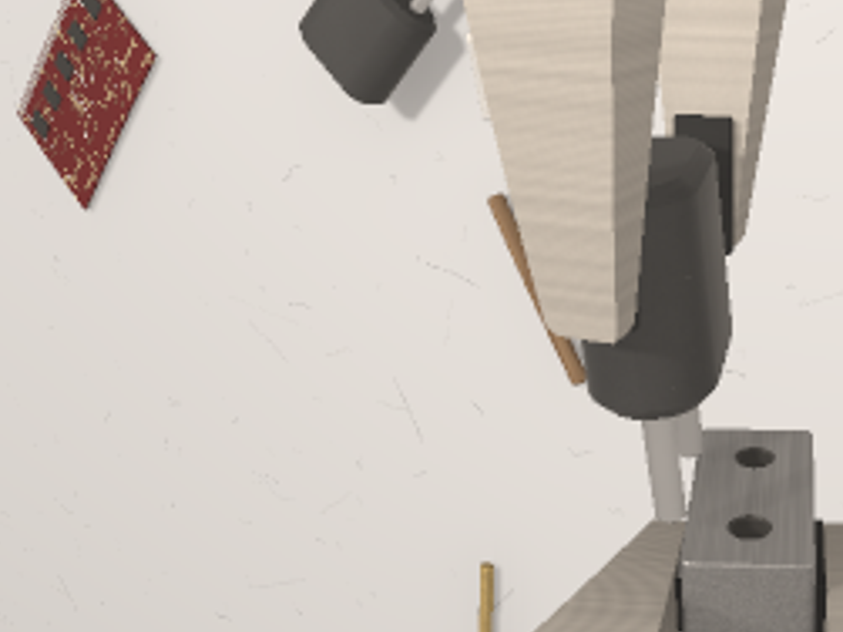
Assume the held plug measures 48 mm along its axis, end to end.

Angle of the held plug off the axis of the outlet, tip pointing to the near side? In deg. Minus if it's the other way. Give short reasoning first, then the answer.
If it were straight, the held plug would be seen about 57° from end-on
It's seen about 61° from end-on
Its tail end leans 61 - 57 = 4° to the far side, so its tip points to the near side
So: 4
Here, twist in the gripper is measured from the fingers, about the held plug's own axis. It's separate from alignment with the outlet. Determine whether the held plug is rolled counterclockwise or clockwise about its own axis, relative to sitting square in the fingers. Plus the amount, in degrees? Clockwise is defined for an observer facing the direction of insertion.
12 deg counterclockwise
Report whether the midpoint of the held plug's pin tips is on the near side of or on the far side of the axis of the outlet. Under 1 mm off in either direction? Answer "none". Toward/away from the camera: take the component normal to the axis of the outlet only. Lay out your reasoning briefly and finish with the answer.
Tip at (681, 483), outlet at (752, 490)
Gap along the axis ≈ 3.0 mm
Pushed straight in, it lands at (682, 500)
Its miss has a component of 8.6 px to the near side
Scale that way ≈ 3.73 px/mm
Offset = 8.6 / 3.73 = 2.3 mm
So: near side
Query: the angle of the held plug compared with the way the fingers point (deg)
6
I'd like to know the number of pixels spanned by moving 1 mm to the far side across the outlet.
3.7
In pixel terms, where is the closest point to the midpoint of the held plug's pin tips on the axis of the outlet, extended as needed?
(752, 473)
